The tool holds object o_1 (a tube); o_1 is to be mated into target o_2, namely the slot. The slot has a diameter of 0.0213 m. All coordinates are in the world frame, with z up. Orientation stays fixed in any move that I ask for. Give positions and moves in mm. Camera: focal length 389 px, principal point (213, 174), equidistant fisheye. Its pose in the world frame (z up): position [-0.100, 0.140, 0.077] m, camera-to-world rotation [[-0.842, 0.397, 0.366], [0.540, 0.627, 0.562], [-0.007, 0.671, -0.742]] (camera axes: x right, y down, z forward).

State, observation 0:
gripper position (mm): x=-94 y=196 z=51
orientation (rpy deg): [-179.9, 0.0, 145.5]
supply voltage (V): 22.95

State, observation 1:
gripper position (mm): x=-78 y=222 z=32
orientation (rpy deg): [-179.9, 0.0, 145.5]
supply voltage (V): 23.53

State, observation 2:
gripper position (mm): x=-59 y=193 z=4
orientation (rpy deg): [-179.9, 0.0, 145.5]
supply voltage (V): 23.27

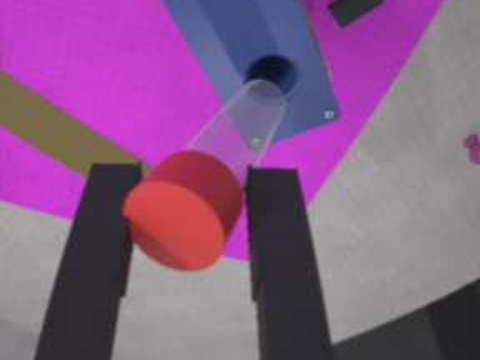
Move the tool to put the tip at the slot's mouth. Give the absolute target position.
x=-65 y=196 z=-13
